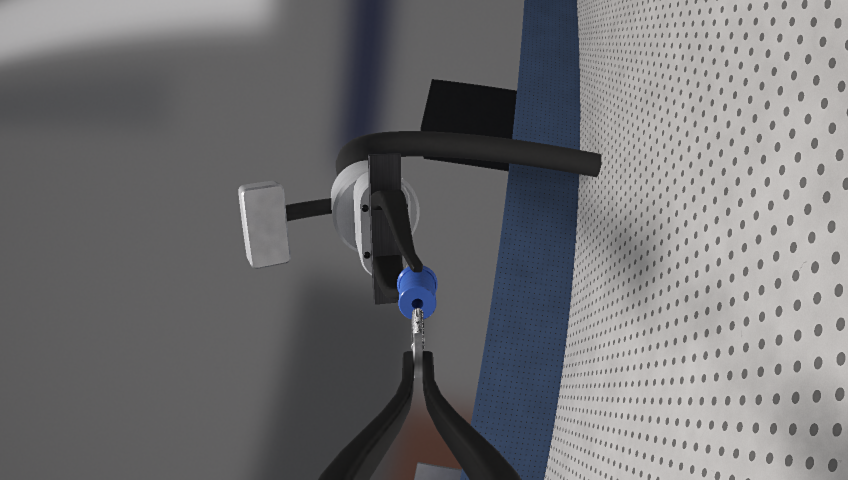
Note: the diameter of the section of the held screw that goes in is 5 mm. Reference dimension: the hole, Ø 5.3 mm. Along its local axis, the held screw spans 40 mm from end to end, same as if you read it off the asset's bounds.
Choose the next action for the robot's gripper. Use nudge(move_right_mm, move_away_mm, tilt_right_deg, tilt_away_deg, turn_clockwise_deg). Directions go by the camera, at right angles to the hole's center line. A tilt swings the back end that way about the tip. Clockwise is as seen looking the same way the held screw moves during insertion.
nudge(0.0, 0.0, 0, 0, 0)
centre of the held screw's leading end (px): (417, 313)
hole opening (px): (417, 303)
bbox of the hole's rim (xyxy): [411, 298, 423, 309]
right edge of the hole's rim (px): (423, 303)
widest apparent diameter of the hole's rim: 12 px
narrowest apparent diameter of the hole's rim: 11 px
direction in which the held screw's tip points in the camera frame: [-0.02, -0.30, 0.95]
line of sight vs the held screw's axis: 27 degrees
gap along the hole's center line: 9 mm
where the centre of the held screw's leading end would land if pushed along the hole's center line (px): (417, 303)
